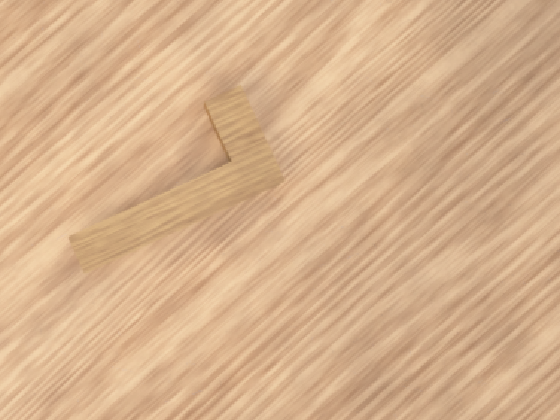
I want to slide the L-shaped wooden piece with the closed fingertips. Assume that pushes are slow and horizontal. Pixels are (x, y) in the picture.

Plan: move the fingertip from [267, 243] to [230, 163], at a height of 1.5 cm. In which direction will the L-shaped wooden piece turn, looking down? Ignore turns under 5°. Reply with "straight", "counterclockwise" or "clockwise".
counterclockwise
